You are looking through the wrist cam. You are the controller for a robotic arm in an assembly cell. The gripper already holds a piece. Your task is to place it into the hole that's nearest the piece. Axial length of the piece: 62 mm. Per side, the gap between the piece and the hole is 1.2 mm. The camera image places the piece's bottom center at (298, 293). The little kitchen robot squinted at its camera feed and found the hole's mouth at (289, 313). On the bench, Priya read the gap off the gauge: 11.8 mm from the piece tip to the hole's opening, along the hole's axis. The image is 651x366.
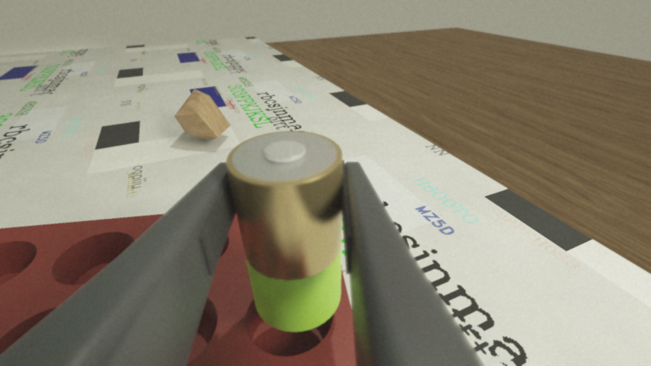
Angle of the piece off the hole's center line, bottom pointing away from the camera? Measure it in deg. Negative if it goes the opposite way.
0
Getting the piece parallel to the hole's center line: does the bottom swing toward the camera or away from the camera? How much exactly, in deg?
0°
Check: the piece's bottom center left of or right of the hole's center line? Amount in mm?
right, 4.0 mm
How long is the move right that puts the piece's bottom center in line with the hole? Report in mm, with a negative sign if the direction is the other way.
-4.0
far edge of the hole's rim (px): (287, 279)
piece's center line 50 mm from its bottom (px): (288, 185)
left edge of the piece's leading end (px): (255, 299)
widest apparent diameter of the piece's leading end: 86 px
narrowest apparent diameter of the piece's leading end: 70 px
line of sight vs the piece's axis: 39°
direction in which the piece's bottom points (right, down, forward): [0.02, 0.84, 0.54]
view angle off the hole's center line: 36°
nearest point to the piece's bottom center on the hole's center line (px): (287, 294)
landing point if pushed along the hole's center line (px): (299, 312)
